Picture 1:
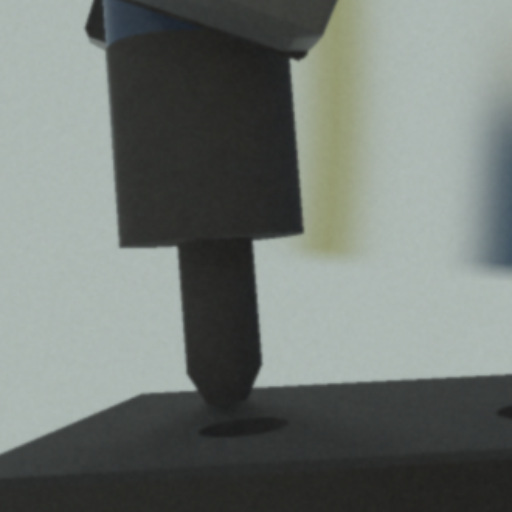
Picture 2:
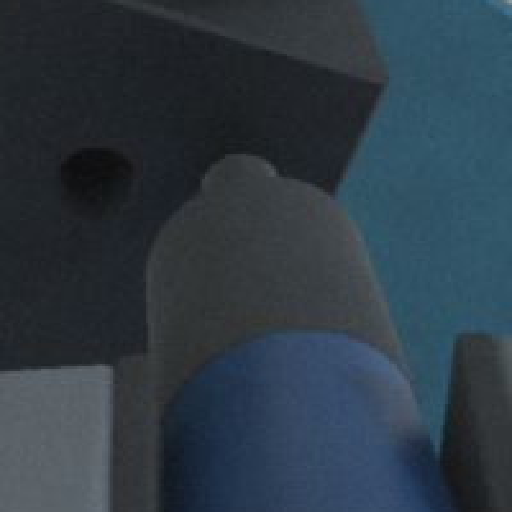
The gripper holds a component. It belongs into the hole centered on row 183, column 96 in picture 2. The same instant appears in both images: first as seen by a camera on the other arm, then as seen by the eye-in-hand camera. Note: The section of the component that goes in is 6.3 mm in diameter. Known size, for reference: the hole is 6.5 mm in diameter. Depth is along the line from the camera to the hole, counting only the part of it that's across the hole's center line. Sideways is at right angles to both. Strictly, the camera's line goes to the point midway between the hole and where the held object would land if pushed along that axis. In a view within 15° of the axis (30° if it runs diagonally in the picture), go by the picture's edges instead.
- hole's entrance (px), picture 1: (244, 426)
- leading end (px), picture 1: (227, 401)
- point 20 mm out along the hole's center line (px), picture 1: (238, 163)
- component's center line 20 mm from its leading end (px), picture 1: (210, 175)
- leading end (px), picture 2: (236, 172)
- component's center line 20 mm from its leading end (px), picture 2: (267, 325)
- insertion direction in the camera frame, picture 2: [-0.13, -0.35, 0.93]
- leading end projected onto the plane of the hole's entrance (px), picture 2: (236, 171)
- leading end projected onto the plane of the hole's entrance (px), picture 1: (227, 403)

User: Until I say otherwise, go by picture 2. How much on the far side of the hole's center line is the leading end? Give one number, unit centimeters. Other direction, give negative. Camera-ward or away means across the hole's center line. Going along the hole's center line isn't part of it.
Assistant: -0.03

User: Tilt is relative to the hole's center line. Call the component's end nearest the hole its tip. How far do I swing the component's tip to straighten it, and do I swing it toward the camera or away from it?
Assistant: 3°, toward the camera

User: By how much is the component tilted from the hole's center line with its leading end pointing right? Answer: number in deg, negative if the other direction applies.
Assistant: -1
